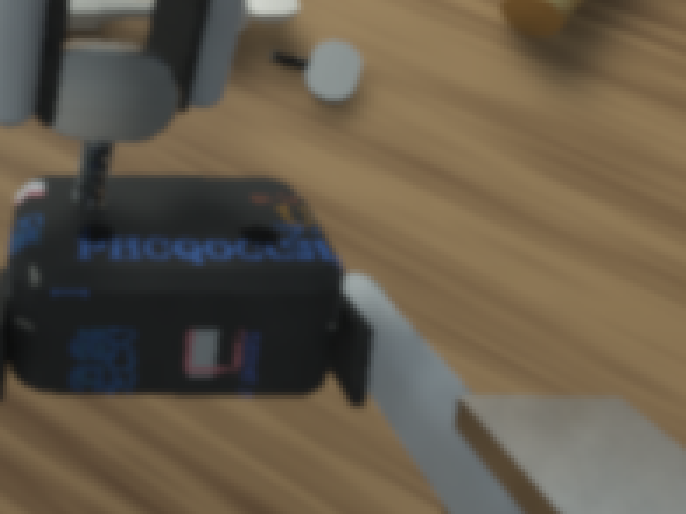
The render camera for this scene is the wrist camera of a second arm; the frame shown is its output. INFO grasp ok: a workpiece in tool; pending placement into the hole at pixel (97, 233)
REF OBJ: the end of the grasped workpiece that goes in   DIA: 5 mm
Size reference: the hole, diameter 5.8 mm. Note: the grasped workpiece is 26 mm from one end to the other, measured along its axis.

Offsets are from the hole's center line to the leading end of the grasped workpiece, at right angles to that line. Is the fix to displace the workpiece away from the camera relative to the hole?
No

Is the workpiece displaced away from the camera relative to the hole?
Yes

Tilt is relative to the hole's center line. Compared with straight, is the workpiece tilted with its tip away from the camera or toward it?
It's tilted with its tip away from the camera.

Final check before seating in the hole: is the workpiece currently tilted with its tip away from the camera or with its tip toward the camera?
It is tilted with its tip 5° away from the camera.

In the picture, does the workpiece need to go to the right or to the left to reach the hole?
It needs to go to the right.

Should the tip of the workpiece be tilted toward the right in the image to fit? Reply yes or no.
yes

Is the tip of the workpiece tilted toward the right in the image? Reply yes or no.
no
